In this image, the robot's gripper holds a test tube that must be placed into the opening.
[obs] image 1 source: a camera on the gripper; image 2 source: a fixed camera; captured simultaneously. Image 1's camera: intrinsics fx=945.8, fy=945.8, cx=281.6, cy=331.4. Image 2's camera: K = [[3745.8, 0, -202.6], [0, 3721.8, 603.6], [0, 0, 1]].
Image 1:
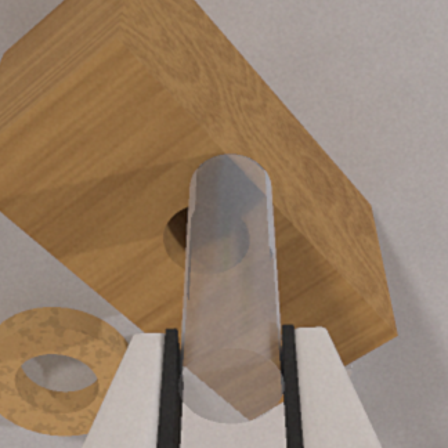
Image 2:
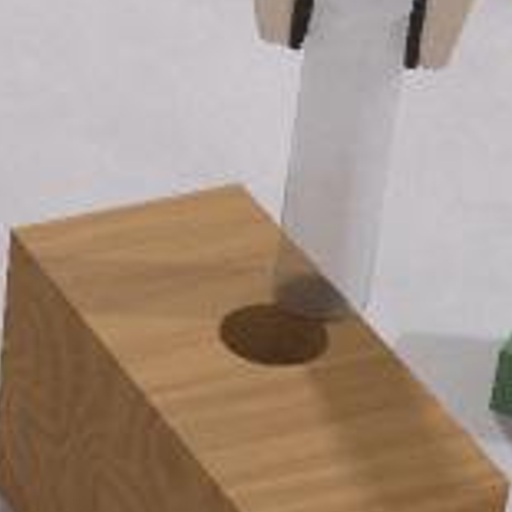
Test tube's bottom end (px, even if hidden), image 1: (230, 186)
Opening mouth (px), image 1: (206, 240)
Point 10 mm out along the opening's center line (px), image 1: (205, 275)
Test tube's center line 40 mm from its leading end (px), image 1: (231, 348)
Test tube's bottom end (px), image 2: (319, 297)
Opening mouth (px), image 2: (273, 334)
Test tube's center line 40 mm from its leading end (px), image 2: (356, 44)
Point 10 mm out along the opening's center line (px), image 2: (282, 273)
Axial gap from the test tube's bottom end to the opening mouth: 0.1 mm
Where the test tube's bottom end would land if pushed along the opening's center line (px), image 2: (319, 298)
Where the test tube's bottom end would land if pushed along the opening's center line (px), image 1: (230, 186)
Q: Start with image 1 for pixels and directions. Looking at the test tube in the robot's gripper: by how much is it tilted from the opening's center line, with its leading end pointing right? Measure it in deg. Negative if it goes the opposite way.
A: 0
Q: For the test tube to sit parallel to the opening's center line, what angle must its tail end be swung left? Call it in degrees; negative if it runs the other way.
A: 0
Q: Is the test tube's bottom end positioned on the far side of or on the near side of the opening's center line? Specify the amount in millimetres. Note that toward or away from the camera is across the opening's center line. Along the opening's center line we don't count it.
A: Near side, 11.0 mm
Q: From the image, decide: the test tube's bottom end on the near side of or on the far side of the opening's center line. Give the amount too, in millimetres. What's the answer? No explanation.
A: Near side, 11.0 mm
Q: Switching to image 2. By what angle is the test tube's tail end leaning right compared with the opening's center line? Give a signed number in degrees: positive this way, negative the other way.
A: 0
